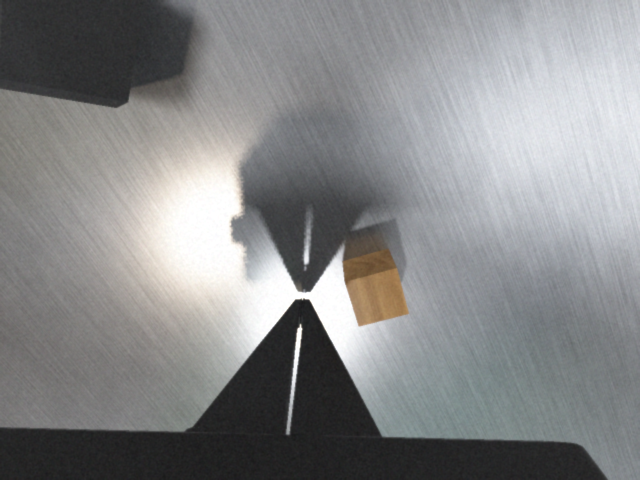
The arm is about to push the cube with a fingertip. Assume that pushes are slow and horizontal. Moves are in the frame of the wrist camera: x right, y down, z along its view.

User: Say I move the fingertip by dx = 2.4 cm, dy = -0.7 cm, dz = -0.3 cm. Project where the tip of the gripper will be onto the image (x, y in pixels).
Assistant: (356, 288)

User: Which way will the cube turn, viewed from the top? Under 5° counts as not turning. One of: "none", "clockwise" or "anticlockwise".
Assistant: none

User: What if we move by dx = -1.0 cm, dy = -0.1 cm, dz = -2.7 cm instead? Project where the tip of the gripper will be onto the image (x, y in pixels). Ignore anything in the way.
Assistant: (274, 311)
